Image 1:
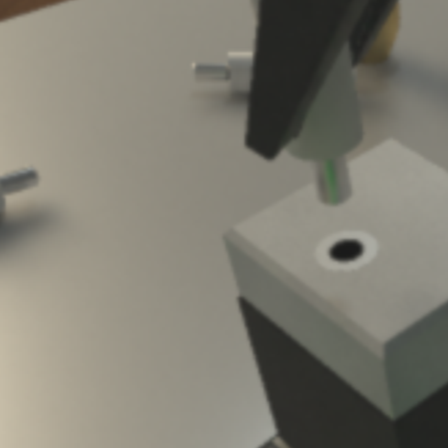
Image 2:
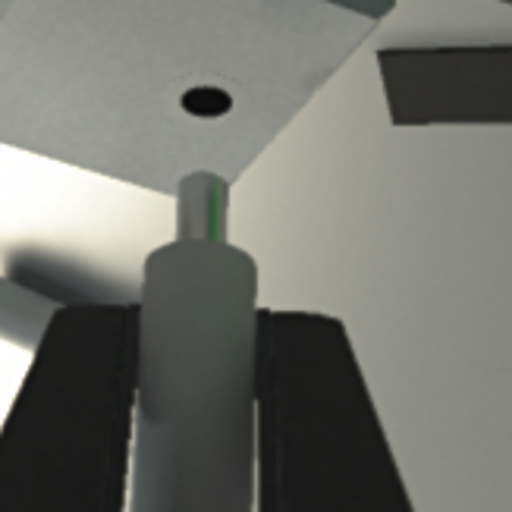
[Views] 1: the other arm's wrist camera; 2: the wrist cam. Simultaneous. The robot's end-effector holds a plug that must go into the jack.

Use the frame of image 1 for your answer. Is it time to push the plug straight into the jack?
Yes. It's lined up and straight, so guide it straight in.
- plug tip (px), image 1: x=335, y=198
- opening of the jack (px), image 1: x=346, y=250
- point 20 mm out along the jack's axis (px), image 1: x=325, y=145
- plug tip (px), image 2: x=203, y=180
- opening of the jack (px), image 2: x=206, y=101
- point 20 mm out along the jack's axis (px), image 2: x=200, y=257
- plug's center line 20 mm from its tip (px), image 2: x=197, y=346
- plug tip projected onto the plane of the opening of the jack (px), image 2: x=206, y=102
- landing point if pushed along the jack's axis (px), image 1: x=345, y=250
